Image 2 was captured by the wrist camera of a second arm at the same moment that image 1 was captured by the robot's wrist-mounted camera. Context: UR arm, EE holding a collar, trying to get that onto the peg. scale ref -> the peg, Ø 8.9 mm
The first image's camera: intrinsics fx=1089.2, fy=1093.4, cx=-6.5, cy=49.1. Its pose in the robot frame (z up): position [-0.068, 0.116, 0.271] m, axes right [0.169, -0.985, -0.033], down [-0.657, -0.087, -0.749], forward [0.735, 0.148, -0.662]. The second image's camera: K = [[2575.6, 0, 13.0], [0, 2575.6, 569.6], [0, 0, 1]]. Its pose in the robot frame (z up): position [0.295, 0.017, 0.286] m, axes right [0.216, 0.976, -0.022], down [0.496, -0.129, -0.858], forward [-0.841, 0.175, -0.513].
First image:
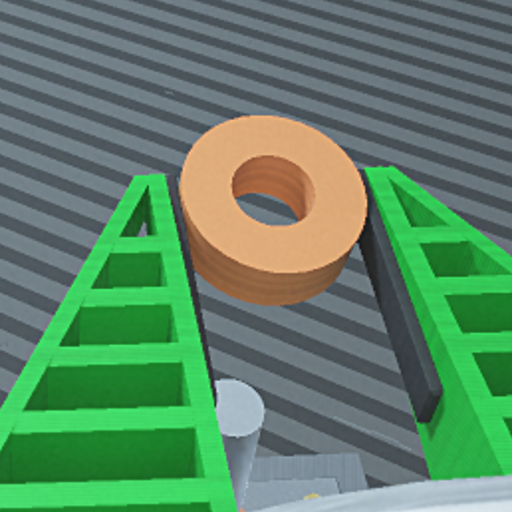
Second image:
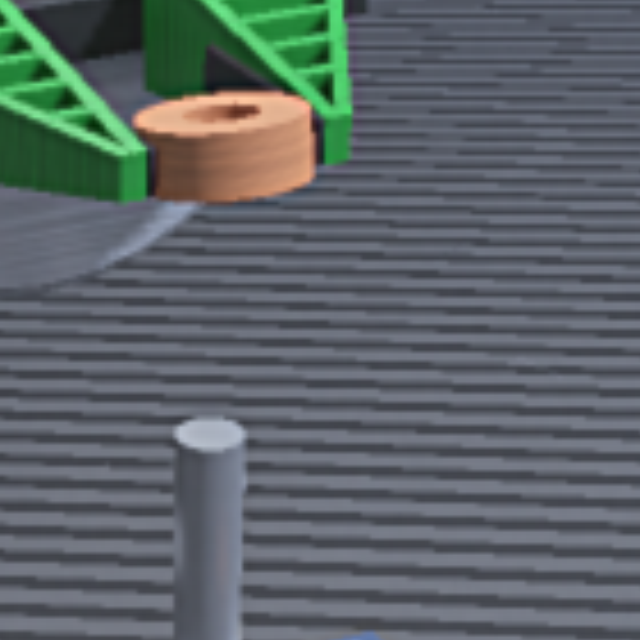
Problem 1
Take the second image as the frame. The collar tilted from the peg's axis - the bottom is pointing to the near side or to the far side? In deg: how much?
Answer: 8.4° to the near side
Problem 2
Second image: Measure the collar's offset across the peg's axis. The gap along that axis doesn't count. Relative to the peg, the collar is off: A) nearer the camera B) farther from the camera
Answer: A
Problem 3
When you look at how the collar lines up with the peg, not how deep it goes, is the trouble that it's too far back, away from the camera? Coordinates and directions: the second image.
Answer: No
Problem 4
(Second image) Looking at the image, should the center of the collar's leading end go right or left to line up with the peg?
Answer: Left
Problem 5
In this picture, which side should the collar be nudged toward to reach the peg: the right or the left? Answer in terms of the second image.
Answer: It should be nudged toward the left.
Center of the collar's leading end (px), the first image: (260, 226)
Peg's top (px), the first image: (232, 407)
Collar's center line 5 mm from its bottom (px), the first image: (268, 204)
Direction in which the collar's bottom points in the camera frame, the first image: [0.02, 0.63, 0.78]
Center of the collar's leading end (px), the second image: (226, 181)
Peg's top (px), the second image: (209, 433)
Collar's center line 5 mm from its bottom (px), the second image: (223, 140)
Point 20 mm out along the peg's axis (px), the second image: (212, 289)
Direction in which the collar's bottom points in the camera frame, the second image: [0.10, 0.92, 0.37]
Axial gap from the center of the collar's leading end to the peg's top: 35.4 mm
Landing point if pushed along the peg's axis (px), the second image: (220, 444)
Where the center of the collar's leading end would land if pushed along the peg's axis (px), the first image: (228, 387)
